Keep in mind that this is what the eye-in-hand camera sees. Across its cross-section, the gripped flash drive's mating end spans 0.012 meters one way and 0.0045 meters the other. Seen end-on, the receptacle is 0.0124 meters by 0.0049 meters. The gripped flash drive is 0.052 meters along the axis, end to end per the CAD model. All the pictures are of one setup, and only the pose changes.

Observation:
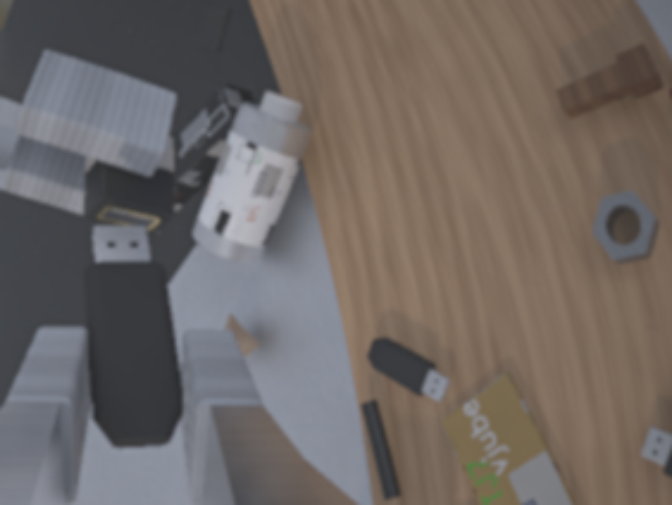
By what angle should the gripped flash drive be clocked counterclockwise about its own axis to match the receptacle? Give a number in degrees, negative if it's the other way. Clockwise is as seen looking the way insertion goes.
-19
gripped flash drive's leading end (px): (119, 230)
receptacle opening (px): (128, 218)

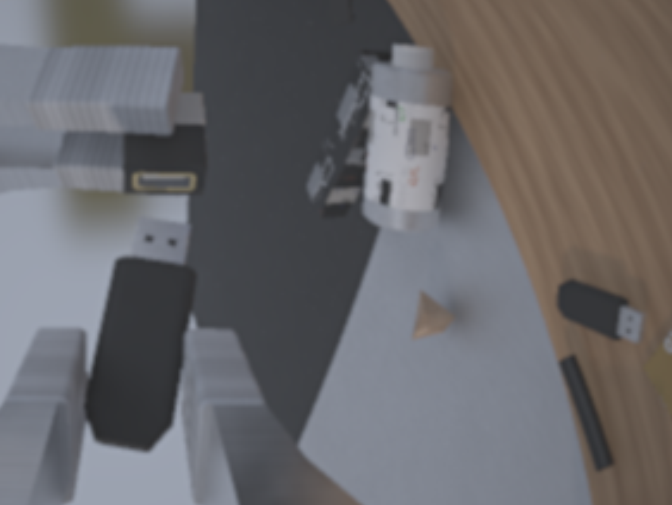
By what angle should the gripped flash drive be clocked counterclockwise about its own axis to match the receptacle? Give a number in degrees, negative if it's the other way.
0
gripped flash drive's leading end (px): (164, 225)
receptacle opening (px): (164, 181)

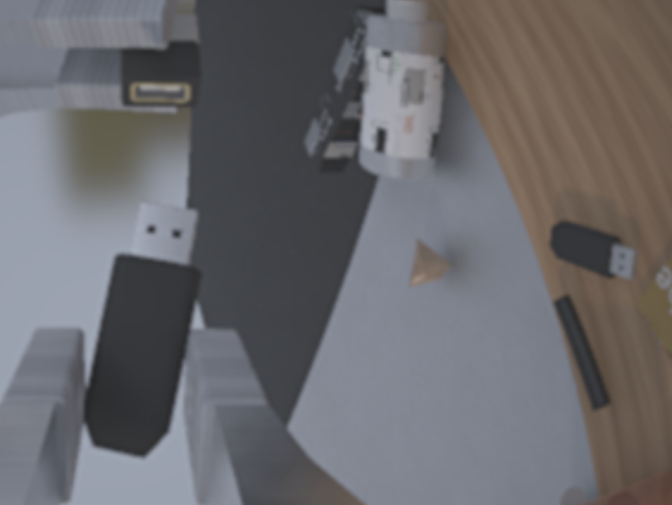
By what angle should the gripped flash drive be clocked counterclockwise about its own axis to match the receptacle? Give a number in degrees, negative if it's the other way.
-6
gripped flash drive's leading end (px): (169, 208)
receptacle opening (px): (160, 92)

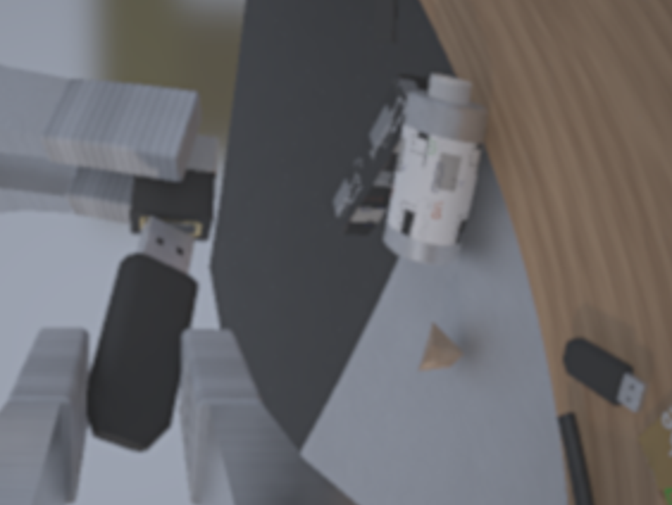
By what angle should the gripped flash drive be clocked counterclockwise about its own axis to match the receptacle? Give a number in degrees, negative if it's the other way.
25
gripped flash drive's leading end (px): (169, 231)
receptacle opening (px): (170, 226)

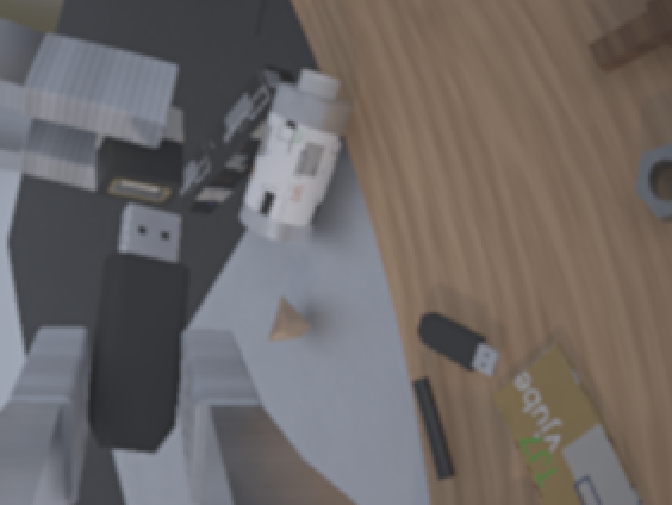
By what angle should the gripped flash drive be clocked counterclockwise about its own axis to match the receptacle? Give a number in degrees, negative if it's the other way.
1
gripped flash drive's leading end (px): (152, 212)
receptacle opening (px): (139, 190)

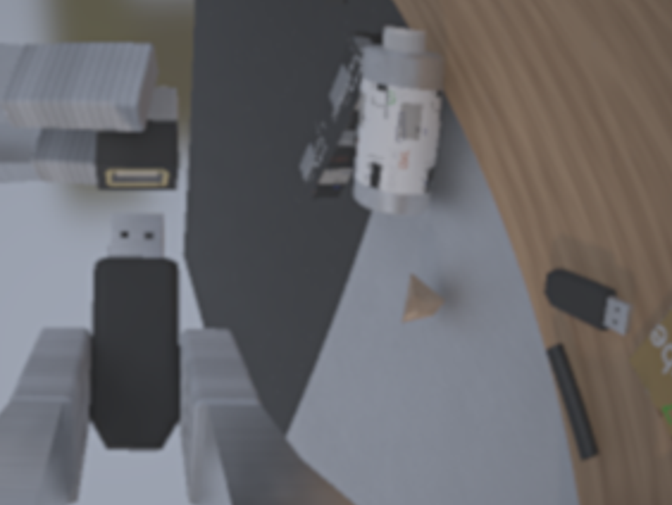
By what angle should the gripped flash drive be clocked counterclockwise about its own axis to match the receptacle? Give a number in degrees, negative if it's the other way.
0
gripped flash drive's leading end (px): (136, 217)
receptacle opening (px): (137, 177)

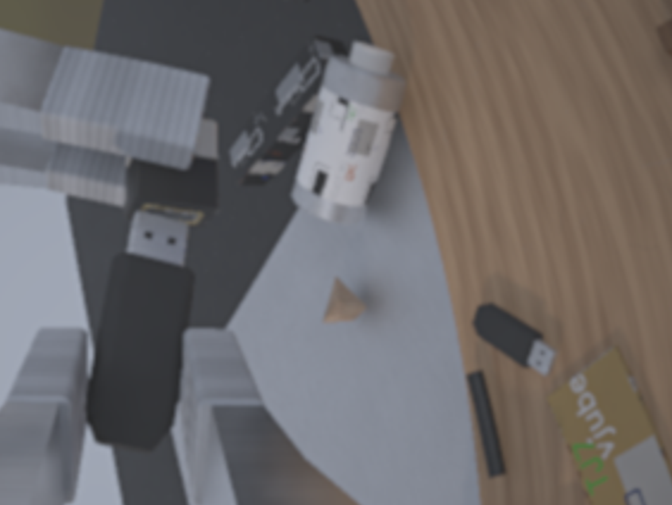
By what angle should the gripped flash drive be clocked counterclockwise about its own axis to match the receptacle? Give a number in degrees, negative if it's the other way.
-1
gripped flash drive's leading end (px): (160, 220)
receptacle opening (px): (170, 214)

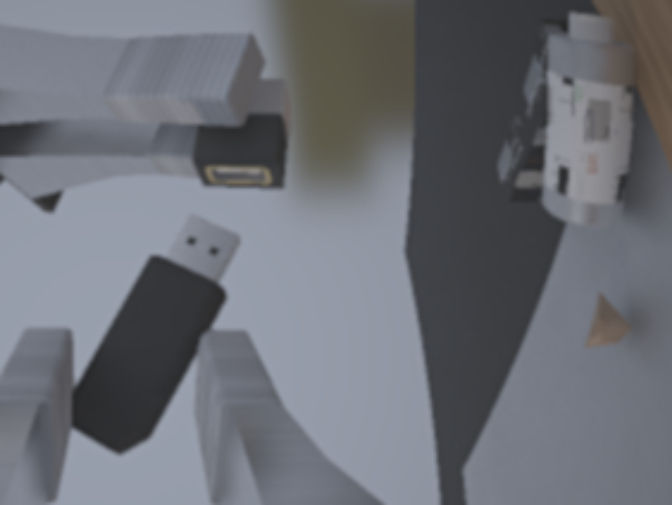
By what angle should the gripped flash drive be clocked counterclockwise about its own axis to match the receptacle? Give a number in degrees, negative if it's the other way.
8
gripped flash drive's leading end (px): (215, 228)
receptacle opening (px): (238, 175)
